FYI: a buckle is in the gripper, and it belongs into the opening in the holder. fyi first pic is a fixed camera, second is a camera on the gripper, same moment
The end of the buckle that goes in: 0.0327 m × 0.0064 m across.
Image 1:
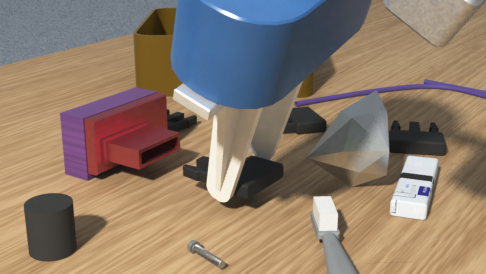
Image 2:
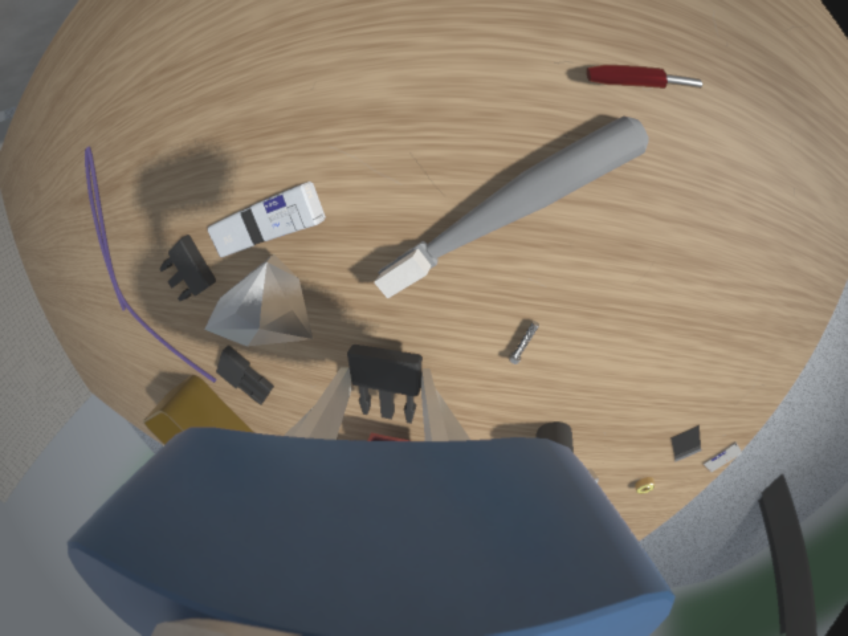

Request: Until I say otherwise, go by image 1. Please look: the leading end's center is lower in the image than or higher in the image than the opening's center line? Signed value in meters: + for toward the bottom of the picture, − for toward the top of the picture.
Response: 0.0011
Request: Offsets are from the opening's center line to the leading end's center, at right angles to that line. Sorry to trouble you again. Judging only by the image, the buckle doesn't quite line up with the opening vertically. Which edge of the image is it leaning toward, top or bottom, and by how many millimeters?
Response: Bottom, 1.1 mm
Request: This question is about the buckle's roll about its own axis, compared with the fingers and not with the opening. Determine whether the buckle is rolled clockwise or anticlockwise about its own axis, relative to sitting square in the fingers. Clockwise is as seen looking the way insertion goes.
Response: clockwise
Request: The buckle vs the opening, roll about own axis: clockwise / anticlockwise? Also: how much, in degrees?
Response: anticlockwise, 2°
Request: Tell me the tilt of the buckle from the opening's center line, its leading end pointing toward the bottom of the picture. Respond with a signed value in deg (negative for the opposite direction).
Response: -1
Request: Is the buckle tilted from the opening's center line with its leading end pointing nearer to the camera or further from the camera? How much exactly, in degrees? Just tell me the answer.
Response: further, 2°
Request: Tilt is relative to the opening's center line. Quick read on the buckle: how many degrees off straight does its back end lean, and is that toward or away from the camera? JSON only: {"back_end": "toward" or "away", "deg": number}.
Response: {"back_end": "toward", "deg": 2}
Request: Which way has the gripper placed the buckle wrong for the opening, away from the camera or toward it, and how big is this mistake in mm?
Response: Away from the camera, 5.6 mm.
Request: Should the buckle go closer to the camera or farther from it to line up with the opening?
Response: Closer
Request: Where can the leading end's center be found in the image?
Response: (199, 162)
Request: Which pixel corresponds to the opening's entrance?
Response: (160, 150)
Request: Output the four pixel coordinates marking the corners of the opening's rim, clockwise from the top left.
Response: (141, 153), (177, 136), (178, 148), (141, 165)
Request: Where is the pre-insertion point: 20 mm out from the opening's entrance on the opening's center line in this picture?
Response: (186, 157)
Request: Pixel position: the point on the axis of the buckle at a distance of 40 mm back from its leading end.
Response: (255, 178)
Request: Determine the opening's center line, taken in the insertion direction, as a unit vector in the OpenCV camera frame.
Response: [-0.83, -0.19, 0.52]
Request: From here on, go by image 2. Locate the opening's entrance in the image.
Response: (396, 445)
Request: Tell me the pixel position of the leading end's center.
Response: (388, 415)
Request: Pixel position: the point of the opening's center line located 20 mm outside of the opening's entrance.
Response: (394, 426)
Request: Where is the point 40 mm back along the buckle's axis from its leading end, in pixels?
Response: (384, 364)
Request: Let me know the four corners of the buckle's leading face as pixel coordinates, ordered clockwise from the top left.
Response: (365, 406), (414, 415), (411, 423), (362, 414)
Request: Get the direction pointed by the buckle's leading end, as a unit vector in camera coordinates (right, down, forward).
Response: [0.00, 0.82, 0.57]
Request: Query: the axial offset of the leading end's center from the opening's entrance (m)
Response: 0.0256 m
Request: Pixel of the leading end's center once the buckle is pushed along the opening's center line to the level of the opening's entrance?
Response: (391, 439)
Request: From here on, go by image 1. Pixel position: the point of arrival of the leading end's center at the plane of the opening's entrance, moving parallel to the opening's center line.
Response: (165, 153)
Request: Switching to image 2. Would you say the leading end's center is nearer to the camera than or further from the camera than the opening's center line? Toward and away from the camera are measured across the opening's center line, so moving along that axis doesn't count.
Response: further
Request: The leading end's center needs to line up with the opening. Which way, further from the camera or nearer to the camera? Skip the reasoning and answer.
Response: nearer
